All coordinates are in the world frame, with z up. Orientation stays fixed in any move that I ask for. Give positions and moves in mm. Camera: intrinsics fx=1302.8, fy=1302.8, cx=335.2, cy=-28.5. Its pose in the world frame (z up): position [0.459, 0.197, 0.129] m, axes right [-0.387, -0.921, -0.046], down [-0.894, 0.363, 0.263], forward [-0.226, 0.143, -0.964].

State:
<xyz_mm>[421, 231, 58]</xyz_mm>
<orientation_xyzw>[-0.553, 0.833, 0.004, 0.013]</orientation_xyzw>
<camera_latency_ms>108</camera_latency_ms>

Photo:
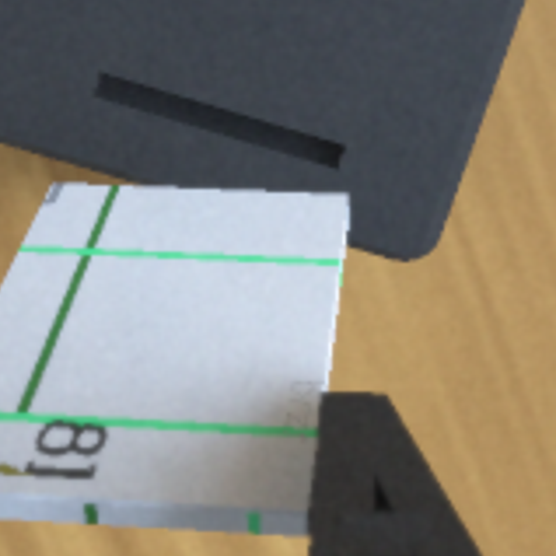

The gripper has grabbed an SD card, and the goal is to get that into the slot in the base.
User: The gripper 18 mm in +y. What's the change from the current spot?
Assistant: [0, 18, 0]
